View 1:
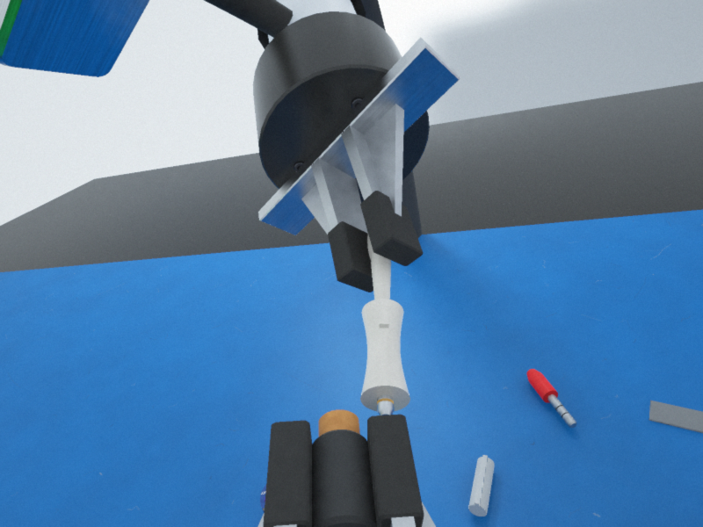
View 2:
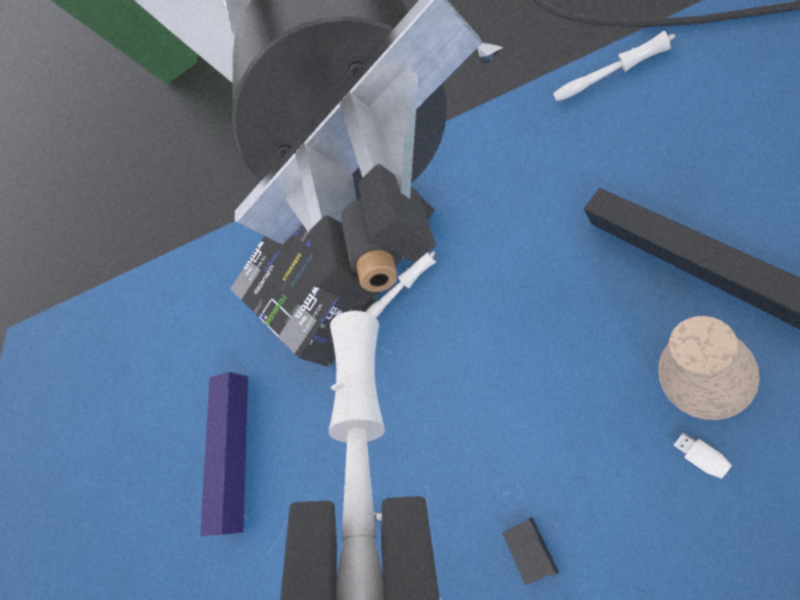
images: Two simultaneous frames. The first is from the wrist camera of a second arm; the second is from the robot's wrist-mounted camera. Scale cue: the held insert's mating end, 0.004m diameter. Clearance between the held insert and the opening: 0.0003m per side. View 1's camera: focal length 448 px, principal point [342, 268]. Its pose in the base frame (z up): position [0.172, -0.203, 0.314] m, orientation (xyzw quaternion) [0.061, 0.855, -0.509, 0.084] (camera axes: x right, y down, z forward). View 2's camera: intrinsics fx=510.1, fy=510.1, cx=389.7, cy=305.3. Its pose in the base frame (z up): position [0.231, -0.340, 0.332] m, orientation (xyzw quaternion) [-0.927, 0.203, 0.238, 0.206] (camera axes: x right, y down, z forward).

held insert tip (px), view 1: [385, 416]
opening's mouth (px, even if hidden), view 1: [338, 420]
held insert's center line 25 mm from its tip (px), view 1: [383, 332]
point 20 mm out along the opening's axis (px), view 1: [335, 353]
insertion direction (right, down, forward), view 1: [0.05, 0.61, -0.79]
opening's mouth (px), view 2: [379, 280]
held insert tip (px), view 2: [354, 311]
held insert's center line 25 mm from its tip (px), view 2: [356, 401]
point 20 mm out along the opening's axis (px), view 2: [395, 349]
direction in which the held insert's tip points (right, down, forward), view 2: [-0.06, -0.79, 0.61]
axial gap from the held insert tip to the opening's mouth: 1 mm
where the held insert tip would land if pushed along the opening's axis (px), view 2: [353, 307]
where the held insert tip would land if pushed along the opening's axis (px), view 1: [386, 421]
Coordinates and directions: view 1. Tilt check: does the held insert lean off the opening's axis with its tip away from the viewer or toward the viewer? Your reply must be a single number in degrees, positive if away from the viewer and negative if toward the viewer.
4
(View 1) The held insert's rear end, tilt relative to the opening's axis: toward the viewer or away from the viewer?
toward
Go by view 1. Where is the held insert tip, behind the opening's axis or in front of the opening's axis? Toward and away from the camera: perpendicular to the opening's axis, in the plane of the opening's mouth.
behind
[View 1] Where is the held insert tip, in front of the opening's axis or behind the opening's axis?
behind
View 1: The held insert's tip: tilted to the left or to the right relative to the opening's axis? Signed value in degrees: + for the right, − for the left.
-6
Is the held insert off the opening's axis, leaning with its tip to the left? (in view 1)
yes
